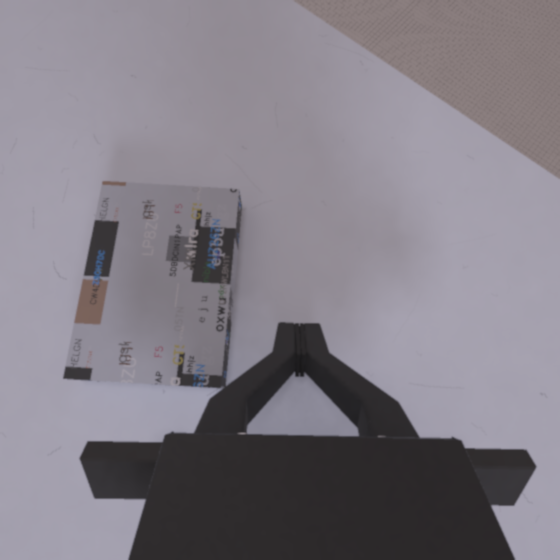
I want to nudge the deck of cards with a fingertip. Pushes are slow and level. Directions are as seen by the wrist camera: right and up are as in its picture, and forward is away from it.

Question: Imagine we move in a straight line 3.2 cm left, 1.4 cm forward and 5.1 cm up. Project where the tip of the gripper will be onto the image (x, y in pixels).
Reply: [223, 212]

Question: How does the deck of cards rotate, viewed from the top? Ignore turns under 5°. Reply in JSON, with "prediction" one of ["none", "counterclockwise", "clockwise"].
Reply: {"prediction": "counterclockwise"}

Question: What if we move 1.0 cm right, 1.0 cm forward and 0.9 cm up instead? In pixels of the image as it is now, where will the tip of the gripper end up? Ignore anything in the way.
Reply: [321, 309]

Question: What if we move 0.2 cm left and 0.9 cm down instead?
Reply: [292, 356]
